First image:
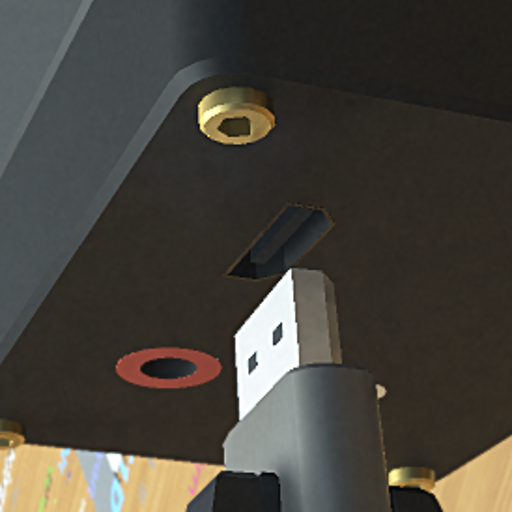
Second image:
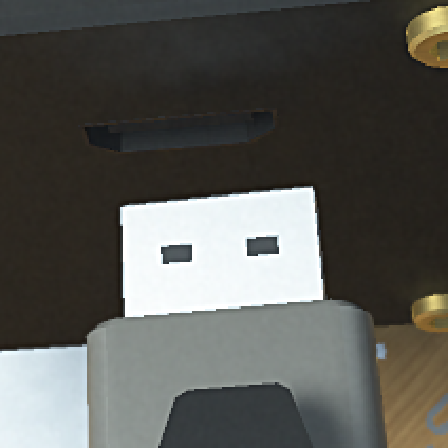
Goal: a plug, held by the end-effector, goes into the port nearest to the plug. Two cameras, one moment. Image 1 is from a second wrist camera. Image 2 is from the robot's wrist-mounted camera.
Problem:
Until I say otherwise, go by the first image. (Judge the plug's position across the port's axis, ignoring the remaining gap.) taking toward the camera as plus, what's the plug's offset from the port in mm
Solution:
+3.1 mm

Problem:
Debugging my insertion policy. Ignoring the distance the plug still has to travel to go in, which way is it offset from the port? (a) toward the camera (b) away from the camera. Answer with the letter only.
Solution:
a

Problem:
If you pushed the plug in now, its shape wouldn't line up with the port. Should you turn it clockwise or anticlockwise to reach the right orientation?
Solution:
Turn it clockwise.

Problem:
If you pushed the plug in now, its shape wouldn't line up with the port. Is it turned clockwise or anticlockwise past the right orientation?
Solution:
It's turned anticlockwise past it.

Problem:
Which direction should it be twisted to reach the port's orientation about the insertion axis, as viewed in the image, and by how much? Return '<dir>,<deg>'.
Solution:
clockwise,3
